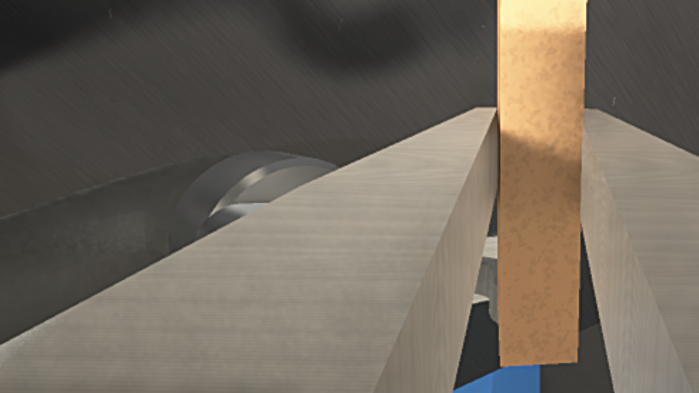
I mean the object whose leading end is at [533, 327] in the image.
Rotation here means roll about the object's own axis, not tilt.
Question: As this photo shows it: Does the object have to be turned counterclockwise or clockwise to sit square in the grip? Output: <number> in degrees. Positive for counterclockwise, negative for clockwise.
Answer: -6.1
